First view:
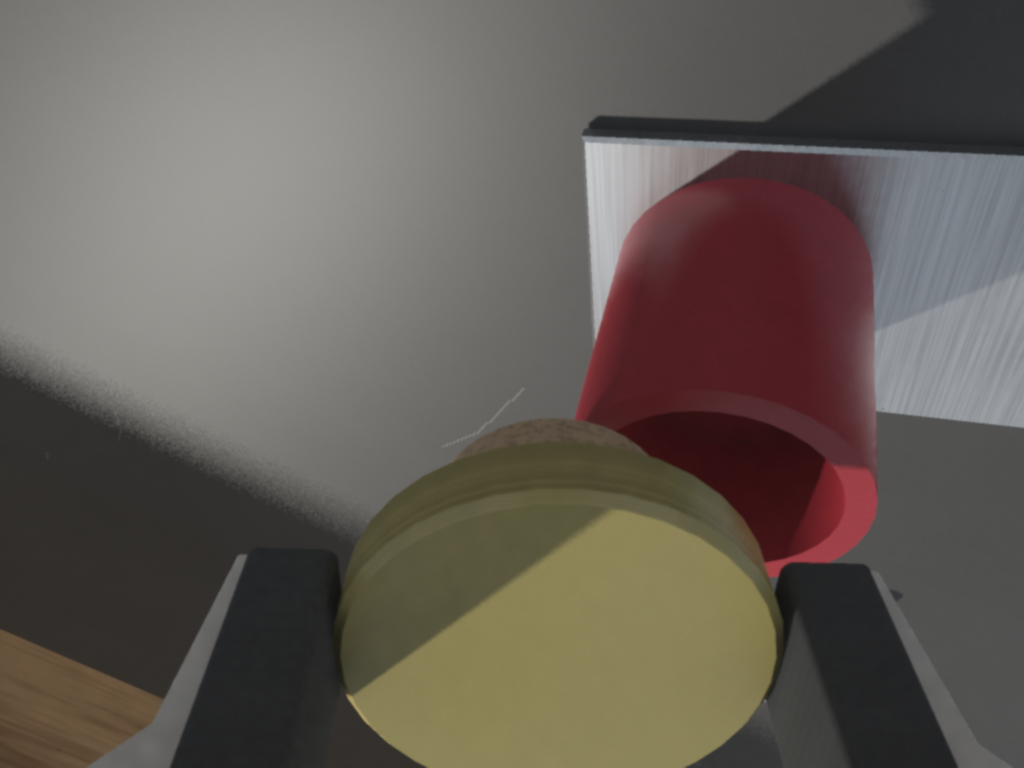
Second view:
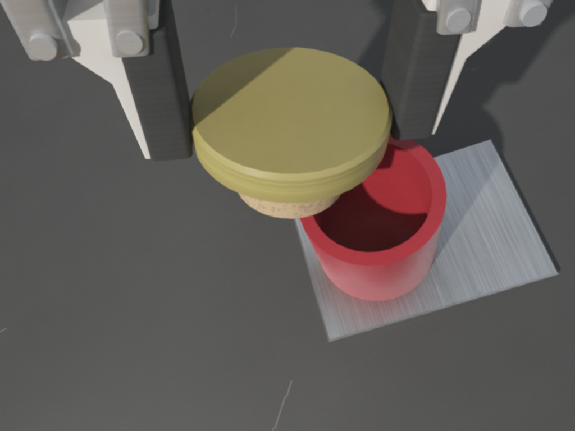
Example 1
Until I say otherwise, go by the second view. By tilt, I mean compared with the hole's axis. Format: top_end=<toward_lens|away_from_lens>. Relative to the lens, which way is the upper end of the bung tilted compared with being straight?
top_end=away_from_lens
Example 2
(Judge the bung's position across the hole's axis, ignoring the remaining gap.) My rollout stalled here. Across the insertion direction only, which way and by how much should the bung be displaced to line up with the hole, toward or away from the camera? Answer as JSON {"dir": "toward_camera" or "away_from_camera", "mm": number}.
{"dir": "toward_camera", "mm": 7}
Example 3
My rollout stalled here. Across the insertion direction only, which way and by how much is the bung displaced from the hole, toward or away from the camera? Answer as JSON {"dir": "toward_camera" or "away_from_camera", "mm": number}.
{"dir": "away_from_camera", "mm": 7}
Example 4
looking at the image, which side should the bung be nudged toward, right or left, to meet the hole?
right
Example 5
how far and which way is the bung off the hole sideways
20 mm left
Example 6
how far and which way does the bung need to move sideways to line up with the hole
20 mm right
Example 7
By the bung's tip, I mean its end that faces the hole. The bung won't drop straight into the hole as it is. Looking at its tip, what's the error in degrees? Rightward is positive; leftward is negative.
-14°
